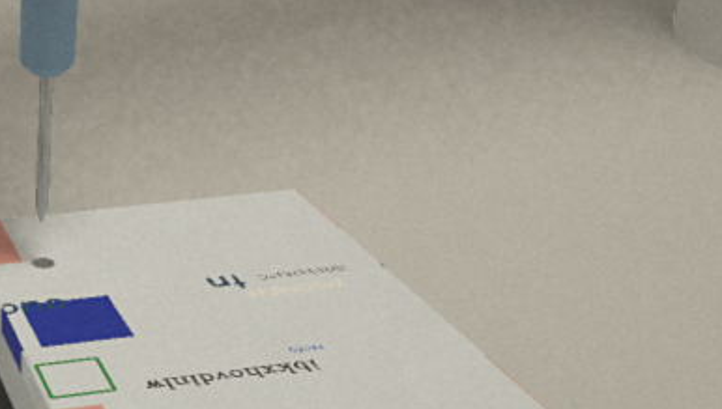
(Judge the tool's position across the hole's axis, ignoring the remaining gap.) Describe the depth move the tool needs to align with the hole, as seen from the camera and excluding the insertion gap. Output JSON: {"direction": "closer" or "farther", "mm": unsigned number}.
{"direction": "farther", "mm": 1}

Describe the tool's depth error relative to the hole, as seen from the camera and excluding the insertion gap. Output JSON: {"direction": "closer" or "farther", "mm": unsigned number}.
{"direction": "closer", "mm": 1}
